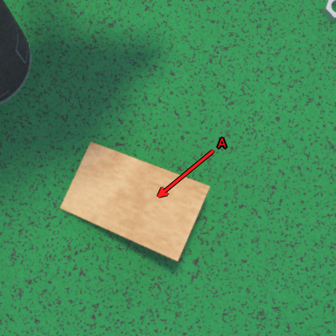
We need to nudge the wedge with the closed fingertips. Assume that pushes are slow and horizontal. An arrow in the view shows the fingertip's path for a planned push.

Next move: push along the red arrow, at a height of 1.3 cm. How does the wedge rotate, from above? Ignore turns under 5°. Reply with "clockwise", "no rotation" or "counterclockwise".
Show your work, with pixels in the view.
The push goes from (212, 151) to (159, 195).
In the view, it goes mostly left.
The center of mass is at (148, 206).
The push's line passes through the center of mass.
Pushing left, through the center of mass, slides it with almost no turn.
Answer: no rotation
